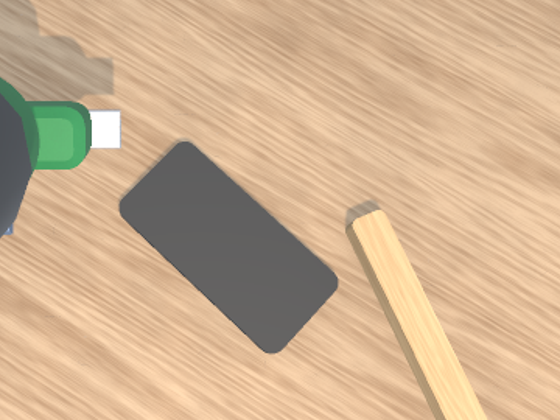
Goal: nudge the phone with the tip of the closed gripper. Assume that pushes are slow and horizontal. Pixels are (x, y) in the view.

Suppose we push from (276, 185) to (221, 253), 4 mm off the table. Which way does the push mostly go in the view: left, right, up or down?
down

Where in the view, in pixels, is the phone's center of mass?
(226, 245)

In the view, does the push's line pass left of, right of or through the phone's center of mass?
Through it

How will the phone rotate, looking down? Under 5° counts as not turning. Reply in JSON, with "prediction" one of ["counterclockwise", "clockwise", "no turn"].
{"prediction": "no turn"}
